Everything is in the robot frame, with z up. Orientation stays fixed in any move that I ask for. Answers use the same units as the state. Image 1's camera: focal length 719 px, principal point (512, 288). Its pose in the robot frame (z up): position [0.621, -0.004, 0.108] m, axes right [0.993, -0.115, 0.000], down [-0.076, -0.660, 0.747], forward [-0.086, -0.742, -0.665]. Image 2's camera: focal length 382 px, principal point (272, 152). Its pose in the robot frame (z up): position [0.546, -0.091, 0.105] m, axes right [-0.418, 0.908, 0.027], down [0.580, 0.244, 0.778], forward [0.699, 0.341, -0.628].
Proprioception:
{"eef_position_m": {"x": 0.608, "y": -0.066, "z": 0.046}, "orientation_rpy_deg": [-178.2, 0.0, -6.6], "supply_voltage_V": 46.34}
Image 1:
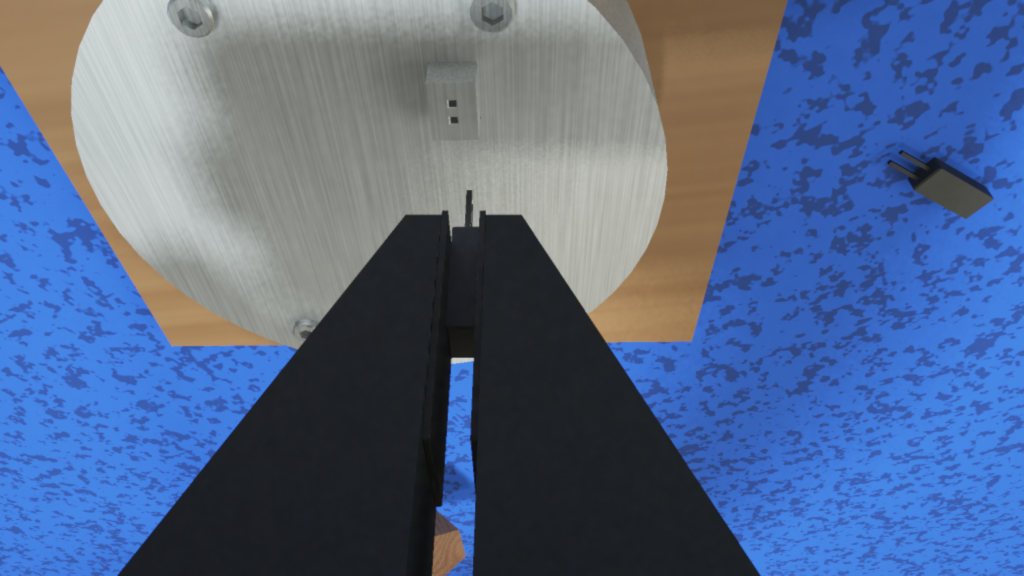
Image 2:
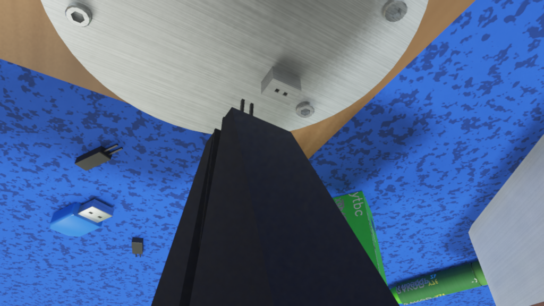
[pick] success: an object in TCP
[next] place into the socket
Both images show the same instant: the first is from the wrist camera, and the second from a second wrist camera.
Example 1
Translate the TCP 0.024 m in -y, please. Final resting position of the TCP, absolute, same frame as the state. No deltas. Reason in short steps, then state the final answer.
Now at {"x": 0.608, "y": -0.066, "z": 0.046}
Move by {"x": 0.000, "y": -0.024, "z": 0.000}
x: 0.608 + 0.000 = 0.608
y: -0.066 - 0.024 = -0.090
z: 0.046 + 0.000 = 0.046
Final answer: {"x": 0.608, "y": -0.090, "z": 0.046}
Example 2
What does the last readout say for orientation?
[-178.2, 0.0, -6.6]
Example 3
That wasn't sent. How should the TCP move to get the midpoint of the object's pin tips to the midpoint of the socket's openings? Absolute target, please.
{"x": 0.607, "y": -0.057, "z": 0.039}
